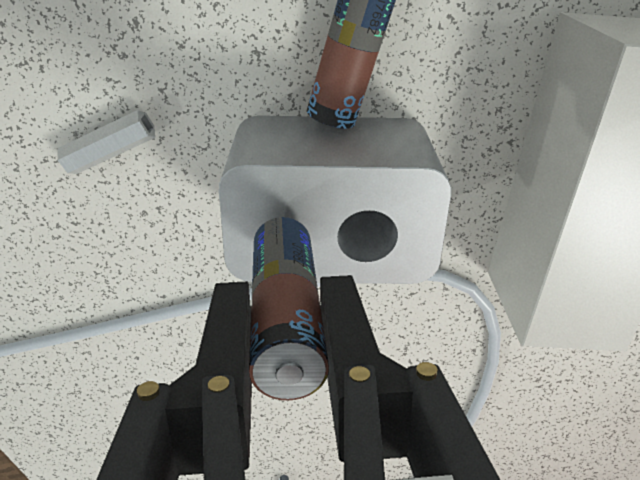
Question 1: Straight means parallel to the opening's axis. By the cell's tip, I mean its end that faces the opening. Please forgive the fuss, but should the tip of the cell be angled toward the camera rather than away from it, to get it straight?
Yes
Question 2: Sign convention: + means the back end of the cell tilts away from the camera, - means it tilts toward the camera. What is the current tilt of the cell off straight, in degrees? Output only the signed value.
-3
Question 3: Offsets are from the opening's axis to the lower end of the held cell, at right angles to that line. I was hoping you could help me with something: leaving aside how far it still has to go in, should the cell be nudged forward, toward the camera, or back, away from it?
back
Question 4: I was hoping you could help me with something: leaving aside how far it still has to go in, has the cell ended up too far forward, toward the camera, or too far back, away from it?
forward
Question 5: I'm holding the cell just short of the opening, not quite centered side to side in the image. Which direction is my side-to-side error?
Leftward.
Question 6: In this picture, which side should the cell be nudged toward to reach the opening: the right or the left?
It should be nudged toward the right.
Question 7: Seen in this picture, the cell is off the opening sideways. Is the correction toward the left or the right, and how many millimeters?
Toward the right, 32.1 mm
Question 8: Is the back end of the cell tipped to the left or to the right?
right
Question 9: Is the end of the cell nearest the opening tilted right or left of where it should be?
left
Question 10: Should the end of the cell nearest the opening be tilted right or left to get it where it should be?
right
